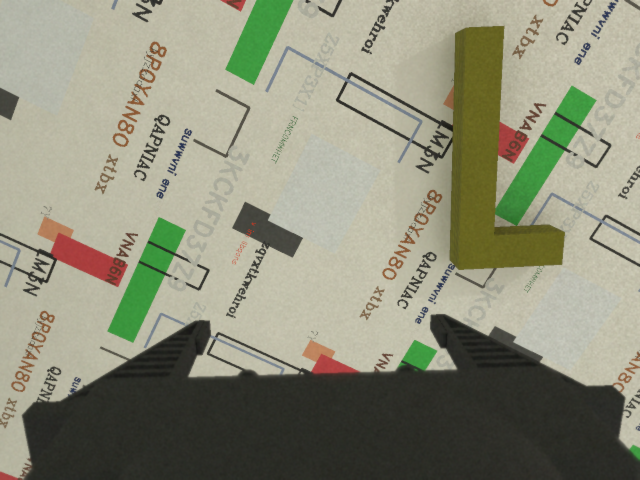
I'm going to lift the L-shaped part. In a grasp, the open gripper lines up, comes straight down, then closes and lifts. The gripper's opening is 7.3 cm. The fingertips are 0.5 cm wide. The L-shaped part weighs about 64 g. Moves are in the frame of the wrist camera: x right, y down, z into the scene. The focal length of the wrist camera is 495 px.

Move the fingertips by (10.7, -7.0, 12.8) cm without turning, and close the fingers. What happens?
It's held firmly, and lifts cleanly.

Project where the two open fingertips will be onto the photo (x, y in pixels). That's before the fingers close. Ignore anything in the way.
(440, 170) and (563, 168)

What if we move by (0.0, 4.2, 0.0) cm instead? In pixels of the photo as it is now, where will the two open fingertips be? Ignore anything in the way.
(210, 455) and (429, 448)

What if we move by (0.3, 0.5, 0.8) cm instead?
(225, 338) and (434, 332)

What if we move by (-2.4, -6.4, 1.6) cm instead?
(153, 142) and (353, 138)

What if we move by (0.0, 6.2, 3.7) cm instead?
(231, 464) and (409, 458)

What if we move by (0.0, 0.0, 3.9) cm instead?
(231, 310) and (408, 305)

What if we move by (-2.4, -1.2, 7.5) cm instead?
(195, 275) and (346, 272)

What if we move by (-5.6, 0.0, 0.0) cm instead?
(43, 327) and (263, 321)

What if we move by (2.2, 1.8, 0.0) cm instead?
(276, 382) and (494, 375)
